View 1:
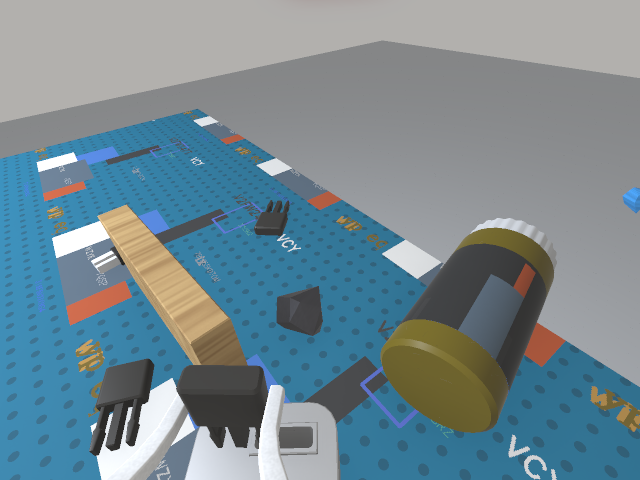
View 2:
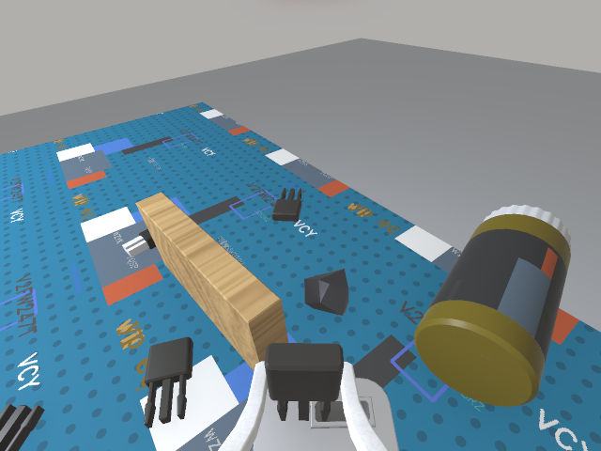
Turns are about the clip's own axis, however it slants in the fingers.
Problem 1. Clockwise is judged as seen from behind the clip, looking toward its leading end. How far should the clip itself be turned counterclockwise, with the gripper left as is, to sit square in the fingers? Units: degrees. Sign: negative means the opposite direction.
1
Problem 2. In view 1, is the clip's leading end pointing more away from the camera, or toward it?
away
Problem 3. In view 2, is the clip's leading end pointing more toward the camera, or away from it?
away
